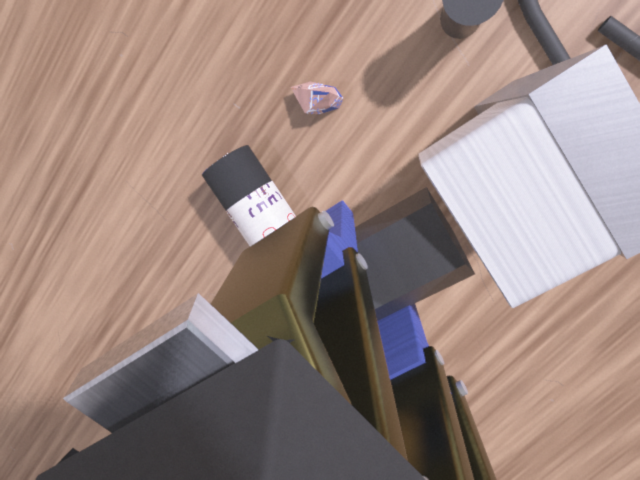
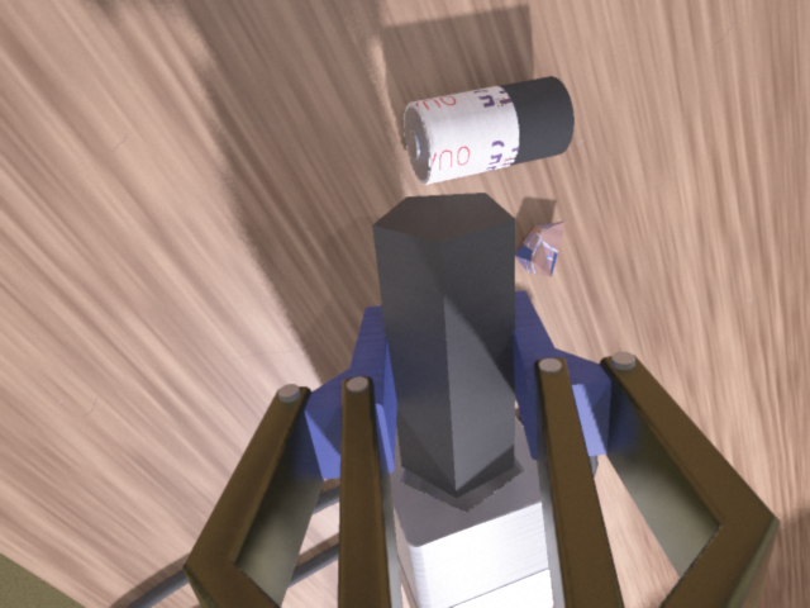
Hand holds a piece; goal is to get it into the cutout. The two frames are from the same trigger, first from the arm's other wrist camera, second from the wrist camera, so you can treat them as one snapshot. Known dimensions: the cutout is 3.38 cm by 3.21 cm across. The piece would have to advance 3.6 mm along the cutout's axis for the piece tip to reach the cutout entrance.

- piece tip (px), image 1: (450, 230)
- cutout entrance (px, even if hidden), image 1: (459, 222)
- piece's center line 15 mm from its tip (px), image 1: (407, 253)
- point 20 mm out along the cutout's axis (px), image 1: (403, 255)
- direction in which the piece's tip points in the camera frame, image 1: [0.83, -0.47, -0.30]
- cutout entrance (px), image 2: (460, 461)
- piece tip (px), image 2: (457, 453)
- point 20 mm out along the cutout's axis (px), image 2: (454, 408)
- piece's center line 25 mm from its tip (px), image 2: (453, 383)
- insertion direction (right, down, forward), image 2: [0.12, 0.85, 0.51]
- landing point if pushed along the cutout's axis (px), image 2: (458, 462)
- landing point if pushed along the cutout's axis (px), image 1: (460, 224)

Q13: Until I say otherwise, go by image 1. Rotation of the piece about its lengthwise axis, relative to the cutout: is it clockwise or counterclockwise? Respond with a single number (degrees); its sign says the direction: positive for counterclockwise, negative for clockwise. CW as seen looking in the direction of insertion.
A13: -6

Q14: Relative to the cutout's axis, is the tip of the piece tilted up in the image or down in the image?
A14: down

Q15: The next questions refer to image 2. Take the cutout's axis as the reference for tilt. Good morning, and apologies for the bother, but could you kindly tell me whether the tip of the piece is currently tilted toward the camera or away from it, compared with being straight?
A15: Toward
